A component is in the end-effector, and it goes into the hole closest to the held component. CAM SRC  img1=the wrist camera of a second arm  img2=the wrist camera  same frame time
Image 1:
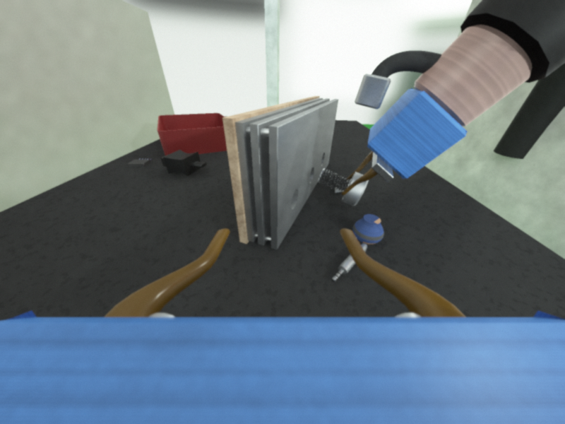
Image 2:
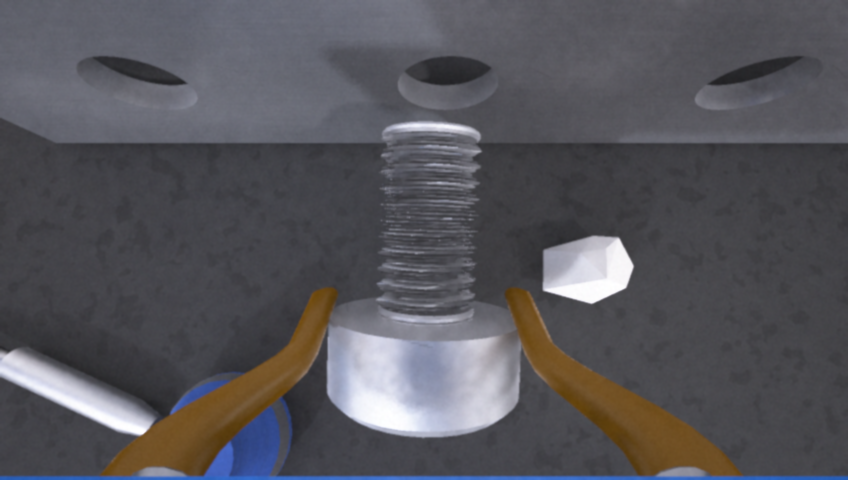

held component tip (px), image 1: [320, 175]
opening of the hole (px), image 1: [311, 175]
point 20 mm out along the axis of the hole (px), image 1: [327, 178]
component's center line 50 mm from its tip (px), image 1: [359, 191]
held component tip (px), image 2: [431, 132]
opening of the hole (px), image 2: [447, 86]
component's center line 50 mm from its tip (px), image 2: [422, 381]
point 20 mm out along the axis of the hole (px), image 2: [448, 177]
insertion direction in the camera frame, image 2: [0.00, -0.99, 0.16]
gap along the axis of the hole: 12.1 mm
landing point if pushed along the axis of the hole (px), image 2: [431, 75]
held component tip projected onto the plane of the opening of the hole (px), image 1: [311, 173]
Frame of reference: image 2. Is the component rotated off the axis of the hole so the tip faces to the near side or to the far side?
near side
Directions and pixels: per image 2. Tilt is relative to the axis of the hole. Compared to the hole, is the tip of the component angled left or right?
Right.
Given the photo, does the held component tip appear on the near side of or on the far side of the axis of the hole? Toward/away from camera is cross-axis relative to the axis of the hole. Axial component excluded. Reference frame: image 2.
near side
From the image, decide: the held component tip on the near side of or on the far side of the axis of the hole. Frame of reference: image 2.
near side
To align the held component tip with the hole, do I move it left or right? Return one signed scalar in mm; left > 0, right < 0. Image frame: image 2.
-3.4
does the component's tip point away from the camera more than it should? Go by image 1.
no
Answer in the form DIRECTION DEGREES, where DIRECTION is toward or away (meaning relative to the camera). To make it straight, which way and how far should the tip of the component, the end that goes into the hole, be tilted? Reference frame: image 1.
away 3
